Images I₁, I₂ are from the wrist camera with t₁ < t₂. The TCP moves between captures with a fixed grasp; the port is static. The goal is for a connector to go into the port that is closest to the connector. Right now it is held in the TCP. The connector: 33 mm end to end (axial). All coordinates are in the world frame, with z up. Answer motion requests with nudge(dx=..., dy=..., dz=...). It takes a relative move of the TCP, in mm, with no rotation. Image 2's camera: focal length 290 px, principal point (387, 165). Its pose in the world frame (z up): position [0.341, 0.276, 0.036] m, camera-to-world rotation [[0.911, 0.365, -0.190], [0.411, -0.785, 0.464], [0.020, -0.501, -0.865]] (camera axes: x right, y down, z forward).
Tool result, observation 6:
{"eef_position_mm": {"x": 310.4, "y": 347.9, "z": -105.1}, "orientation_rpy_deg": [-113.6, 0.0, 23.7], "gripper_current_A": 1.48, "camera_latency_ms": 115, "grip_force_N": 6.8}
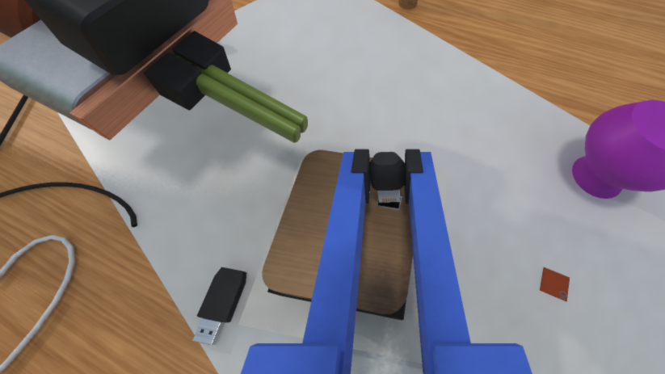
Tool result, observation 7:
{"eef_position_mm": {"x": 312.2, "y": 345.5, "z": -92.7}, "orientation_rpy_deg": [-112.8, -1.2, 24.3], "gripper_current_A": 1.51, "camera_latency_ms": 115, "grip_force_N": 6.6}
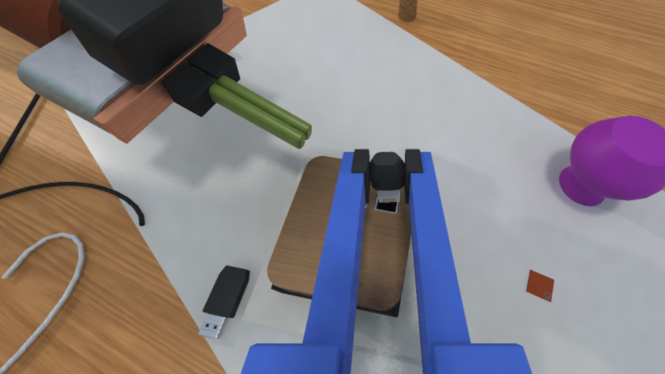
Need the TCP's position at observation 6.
{"x": 310.4, "y": 347.9, "z": -105.1}

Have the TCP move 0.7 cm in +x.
nudge(dx=7.0, dy=0.0, dz=0.0)

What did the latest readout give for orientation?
[-112.8, -1.2, 24.3]
